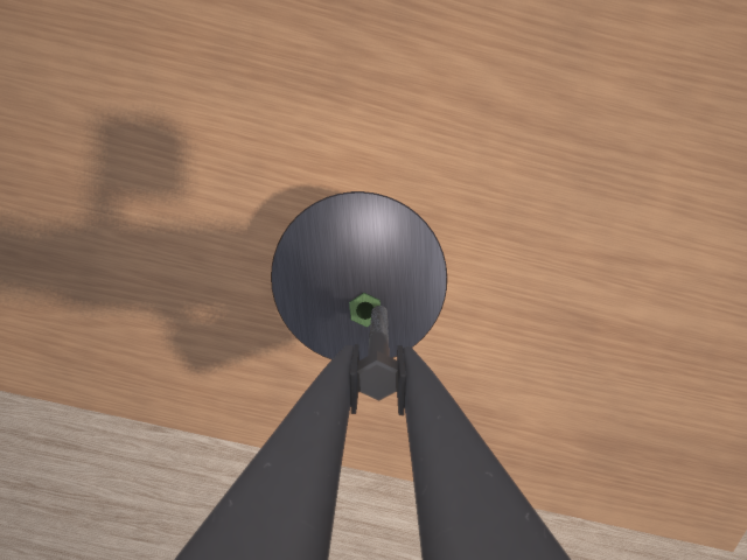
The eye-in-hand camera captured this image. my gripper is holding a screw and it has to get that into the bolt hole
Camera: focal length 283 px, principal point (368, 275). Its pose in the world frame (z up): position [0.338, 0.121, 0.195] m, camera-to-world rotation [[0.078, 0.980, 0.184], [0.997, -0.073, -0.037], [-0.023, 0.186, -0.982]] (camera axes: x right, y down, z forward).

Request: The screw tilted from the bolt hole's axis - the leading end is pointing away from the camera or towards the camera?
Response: towards
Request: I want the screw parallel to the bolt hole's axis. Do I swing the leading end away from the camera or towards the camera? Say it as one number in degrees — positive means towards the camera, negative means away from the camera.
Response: -4
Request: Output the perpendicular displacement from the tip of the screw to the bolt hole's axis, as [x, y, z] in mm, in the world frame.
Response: [-1.0, -7.0, 0.0]
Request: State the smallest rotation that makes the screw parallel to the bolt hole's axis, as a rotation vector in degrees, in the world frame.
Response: [-2, -4, 0]
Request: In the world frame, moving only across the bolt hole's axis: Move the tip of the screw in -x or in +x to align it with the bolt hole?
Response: -x
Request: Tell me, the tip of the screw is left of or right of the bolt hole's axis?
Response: right
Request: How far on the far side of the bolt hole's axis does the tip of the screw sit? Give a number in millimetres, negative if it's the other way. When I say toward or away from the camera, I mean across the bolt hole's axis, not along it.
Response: 0.2
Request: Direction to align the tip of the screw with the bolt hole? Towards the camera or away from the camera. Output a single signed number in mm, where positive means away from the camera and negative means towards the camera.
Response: -0.2
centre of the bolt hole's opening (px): (365, 310)
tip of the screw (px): (379, 312)
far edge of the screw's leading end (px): (379, 319)
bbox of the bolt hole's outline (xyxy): [356, 301, 374, 319]
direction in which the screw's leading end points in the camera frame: [0.05, -0.25, 0.97]
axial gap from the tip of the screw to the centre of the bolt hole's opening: 1.6 mm
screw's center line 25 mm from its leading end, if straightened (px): (380, 331)
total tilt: 4°
